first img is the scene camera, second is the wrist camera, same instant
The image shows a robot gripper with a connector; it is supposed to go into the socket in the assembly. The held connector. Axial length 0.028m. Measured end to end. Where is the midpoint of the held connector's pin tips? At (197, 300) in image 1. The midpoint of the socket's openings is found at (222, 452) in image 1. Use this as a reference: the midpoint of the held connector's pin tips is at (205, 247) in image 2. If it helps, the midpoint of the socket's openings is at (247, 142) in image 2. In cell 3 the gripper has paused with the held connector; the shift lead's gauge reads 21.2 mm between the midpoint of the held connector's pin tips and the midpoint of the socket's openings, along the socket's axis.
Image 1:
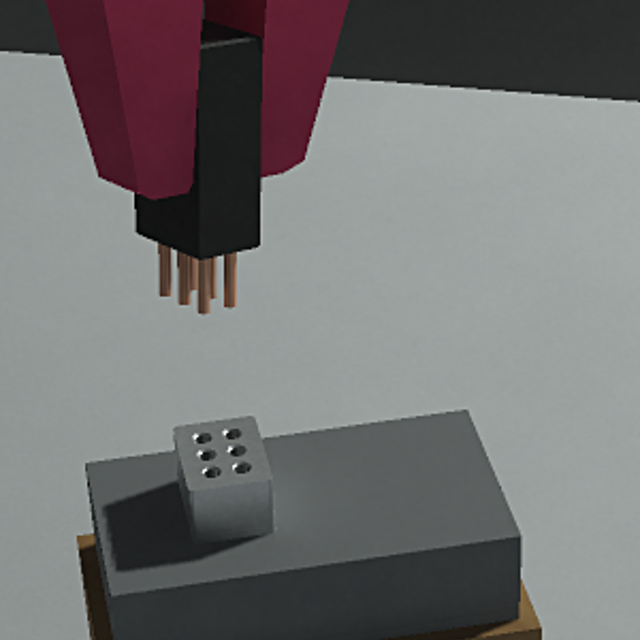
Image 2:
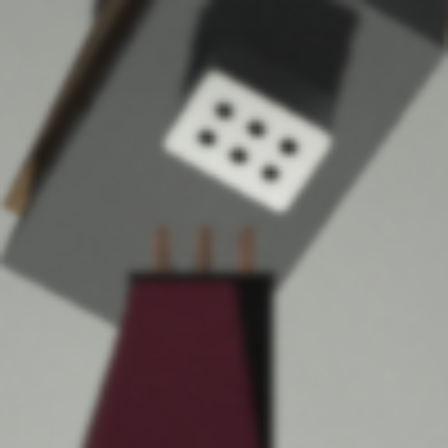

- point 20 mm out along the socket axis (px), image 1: (210, 300)
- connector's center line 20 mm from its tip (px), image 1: (196, 113)
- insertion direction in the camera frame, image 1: [0.05, 0.73, 0.68]
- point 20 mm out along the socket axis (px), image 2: (215, 261)
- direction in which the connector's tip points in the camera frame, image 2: [-0.02, -0.57, 0.82]
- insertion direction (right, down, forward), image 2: [0.10, -0.40, 0.91]
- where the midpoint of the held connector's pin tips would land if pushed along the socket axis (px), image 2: (240, 122)
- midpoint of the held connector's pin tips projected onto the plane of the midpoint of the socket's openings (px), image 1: (211, 462)
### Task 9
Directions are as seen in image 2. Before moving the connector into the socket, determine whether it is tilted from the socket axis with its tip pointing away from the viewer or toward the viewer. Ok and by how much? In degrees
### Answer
toward, 9°
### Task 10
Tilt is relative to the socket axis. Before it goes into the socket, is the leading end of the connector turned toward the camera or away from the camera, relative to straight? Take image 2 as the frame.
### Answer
toward
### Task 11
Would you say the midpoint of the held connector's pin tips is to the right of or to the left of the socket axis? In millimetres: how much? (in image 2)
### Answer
left, 1.1 mm
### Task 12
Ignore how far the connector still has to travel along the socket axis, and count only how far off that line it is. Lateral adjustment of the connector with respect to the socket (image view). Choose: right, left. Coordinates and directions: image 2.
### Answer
Right
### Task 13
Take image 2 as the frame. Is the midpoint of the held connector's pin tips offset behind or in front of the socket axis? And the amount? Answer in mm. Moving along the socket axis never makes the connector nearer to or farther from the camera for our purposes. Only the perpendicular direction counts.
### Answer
in front, 1.9 mm
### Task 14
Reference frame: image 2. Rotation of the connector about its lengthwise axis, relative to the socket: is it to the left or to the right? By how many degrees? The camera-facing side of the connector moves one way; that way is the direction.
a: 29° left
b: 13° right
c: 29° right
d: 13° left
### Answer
a
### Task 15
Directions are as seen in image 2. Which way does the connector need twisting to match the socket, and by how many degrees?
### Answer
Clockwise, 29°
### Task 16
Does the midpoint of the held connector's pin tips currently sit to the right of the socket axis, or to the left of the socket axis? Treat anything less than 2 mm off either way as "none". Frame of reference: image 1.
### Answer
none
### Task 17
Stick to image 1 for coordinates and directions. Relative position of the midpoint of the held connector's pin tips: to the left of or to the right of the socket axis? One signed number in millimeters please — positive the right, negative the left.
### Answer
-1.4
